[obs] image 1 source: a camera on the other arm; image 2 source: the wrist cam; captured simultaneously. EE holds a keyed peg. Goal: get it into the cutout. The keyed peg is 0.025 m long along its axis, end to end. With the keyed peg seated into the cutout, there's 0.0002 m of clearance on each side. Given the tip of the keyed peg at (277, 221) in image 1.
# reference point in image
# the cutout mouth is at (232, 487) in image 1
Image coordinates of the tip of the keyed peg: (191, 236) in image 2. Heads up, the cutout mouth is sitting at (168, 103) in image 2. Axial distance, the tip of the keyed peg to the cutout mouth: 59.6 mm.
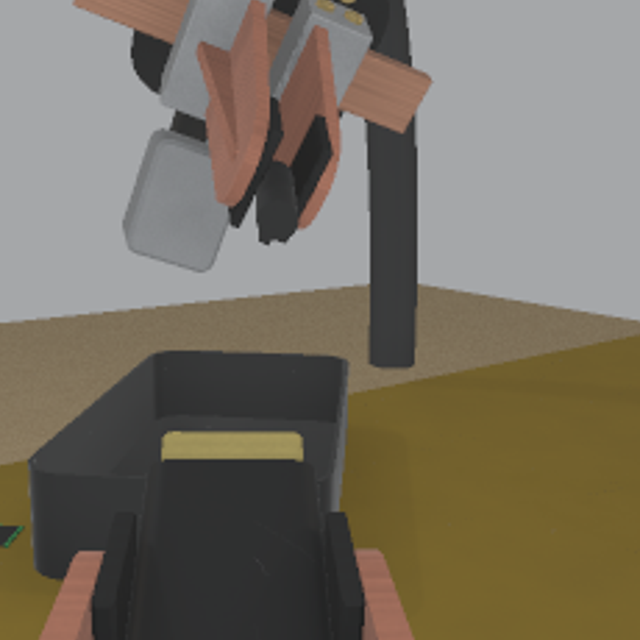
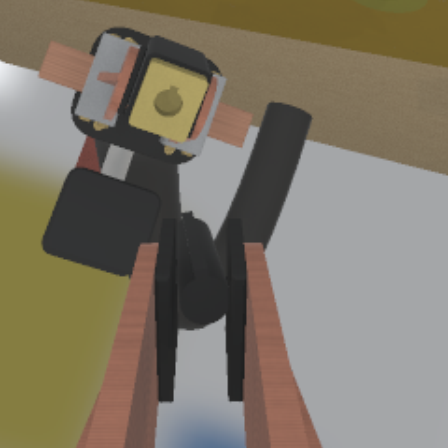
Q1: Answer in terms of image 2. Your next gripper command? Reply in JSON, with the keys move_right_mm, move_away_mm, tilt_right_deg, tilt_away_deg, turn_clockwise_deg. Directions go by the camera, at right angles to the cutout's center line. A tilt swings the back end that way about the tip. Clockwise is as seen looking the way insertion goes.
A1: {"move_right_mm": -4.3, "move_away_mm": -9.6, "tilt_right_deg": -3, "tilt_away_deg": 7, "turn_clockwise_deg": 30}
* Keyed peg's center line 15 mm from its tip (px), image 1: (275, 193)
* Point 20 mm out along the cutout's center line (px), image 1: (234, 389)
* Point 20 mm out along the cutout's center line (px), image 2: (168, 125)
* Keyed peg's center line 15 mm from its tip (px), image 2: (199, 271)
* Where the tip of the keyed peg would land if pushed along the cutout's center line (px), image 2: (184, 133)
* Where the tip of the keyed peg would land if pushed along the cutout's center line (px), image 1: (292, 448)
